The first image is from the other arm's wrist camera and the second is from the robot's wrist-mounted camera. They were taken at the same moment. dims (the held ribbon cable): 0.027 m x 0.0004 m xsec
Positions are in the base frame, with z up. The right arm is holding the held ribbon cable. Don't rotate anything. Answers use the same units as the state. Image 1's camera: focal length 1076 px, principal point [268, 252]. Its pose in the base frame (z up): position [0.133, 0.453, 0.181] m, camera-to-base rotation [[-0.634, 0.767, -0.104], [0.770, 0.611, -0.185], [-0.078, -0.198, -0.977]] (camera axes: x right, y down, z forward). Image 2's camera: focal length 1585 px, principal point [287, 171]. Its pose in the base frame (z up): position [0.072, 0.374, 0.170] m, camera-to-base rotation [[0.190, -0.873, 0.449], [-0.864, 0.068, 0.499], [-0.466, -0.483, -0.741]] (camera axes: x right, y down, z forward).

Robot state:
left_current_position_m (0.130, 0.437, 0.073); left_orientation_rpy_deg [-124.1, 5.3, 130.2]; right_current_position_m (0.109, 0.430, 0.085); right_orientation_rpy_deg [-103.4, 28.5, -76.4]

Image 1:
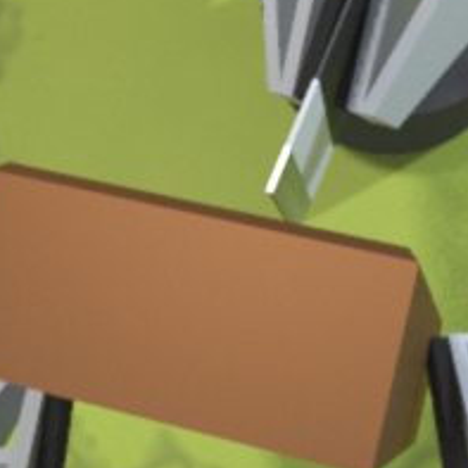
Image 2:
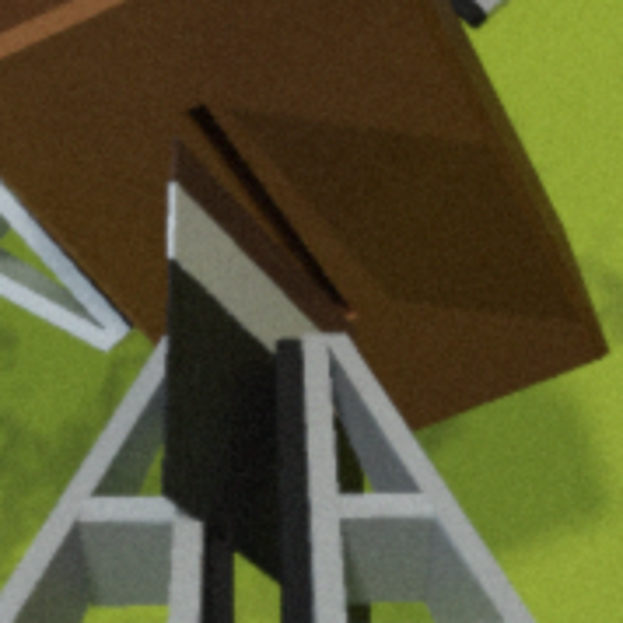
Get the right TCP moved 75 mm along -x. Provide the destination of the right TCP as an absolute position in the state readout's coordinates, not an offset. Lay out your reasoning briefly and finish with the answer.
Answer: Now at (0.109, 0.430, 0.085)
Move by (-0.075, 0.000, 0.000)
x: 0.109 - 0.075 = 0.034
y: 0.430 + 0.000 = 0.430
z: 0.085 + 0.000 = 0.085
=> (0.034, 0.430, 0.085)

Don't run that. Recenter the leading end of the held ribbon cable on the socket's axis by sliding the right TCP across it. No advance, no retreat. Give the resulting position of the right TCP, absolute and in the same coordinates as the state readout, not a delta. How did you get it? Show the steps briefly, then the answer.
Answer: Now at (0.109, 0.430, 0.085)
Move by (0.000, 0.000, -0.002)
x: 0.109 + 0.000 = 0.109
y: 0.430 + 0.000 = 0.430
z: 0.085 - 0.002 = 0.083
=> (0.109, 0.430, 0.083)
